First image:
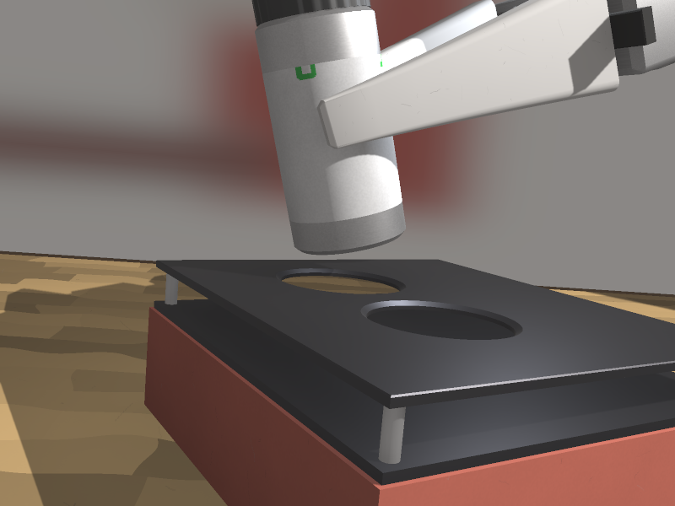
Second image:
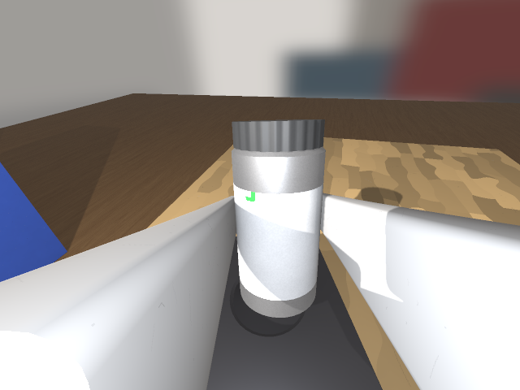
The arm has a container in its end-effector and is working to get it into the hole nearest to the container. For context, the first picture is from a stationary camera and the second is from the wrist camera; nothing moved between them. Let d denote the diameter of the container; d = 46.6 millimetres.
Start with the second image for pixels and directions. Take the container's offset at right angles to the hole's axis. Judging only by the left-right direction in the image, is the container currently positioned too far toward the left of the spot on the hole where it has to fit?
No

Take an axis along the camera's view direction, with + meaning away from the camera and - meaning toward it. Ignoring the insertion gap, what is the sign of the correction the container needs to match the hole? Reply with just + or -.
+

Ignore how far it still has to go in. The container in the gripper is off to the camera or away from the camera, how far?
To the camera, 5.3 mm.

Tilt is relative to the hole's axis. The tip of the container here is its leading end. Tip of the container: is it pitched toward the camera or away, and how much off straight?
Toward, 15°
